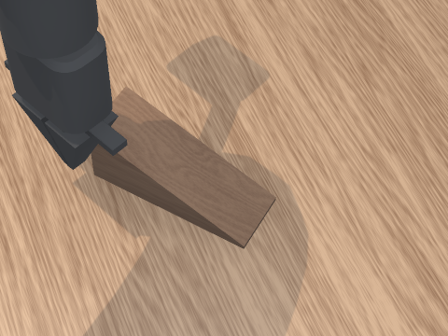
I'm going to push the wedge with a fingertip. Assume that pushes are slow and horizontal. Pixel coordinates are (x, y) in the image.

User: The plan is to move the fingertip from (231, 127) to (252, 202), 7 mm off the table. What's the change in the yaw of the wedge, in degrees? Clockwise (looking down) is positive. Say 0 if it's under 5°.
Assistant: 14

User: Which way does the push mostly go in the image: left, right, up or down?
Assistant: down
